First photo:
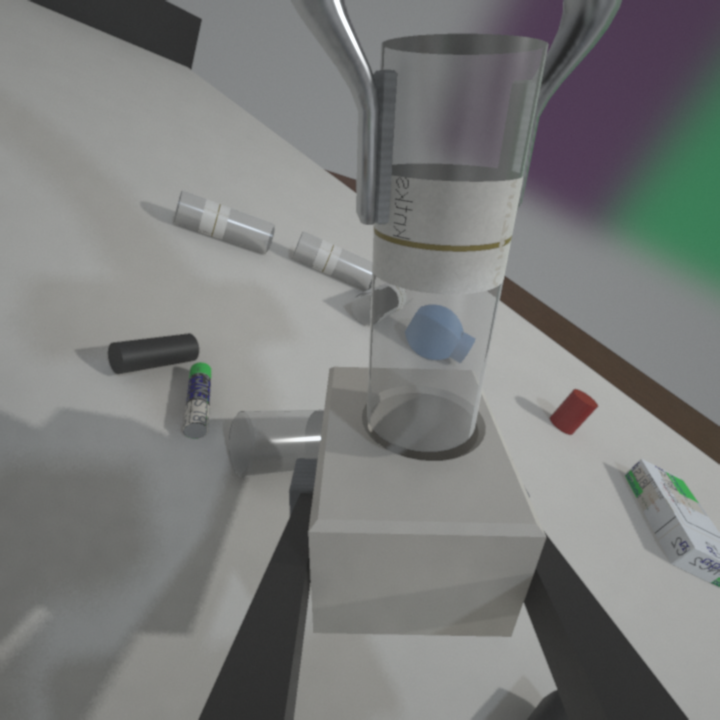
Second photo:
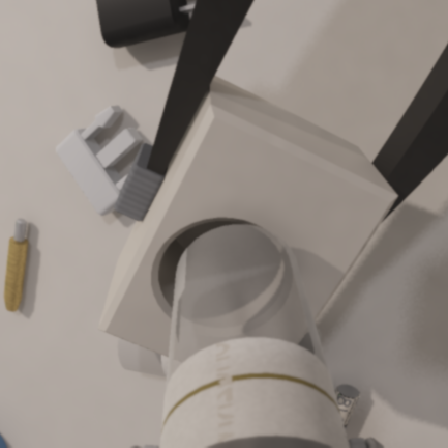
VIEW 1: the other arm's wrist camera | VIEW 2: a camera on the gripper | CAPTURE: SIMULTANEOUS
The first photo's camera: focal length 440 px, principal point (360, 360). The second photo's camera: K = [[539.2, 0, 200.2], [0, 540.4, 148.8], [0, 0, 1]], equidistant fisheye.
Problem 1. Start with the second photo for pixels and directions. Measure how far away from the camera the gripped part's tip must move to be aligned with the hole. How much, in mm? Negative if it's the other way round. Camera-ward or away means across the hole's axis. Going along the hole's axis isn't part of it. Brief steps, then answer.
The second photo: tip at (237, 276), hole at (221, 281)
The first photo: tip at (420, 418), hole at (422, 418)
Let g be the gap along the axis, d the offset away from the second photo's camera, and s the offset to the right in the second photo
s ≈ 3.6 mm
In the second photo it looks -0.8 mm out along the axis: 0.54 g + 0.84 d - 0.02 s = -0.8
In the first photo it looks -0.1 mm out along the axis: 0.8 g + 0.45 d - 0.39 s = -0.1
Solving: g = 3.3 mm, d = -3.0 mm
=> 3.0
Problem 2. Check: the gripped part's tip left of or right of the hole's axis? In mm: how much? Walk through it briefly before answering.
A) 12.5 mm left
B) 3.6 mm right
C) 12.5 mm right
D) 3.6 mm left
Tip at (237, 276), hole at (221, 281)
Gap along the axis ≈ 3.3 mm
Pushed straight in, it lands at (236, 269)
Its miss has a component of 15.6 px right
Scale that way ≈ 4.3 px/mm
Offset = 15.6 / 4.3 = 3.6 mm
=> B
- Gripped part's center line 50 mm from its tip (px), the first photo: (442, 221)
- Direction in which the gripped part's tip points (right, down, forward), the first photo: [-0.02, 0.87, 0.50]
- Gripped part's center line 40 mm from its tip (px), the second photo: (249, 403)
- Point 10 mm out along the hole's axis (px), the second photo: (222, 305)
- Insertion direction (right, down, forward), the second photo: [0.01, -0.32, 0.95]
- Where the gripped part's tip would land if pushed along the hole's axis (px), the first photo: (418, 428)
